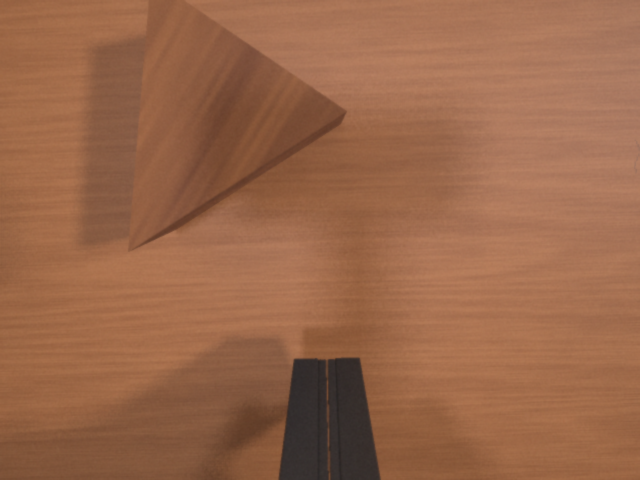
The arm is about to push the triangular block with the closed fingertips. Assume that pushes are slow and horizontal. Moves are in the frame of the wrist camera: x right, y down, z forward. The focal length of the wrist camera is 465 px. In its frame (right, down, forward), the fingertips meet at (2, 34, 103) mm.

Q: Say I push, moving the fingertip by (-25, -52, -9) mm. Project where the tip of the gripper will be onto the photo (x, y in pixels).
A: (206, 153)

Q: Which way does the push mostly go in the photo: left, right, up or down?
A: up

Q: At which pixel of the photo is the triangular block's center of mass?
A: (224, 124)

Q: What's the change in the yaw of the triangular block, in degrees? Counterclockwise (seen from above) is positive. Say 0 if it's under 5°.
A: -32

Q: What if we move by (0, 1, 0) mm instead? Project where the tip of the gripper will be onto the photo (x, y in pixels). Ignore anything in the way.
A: (327, 398)
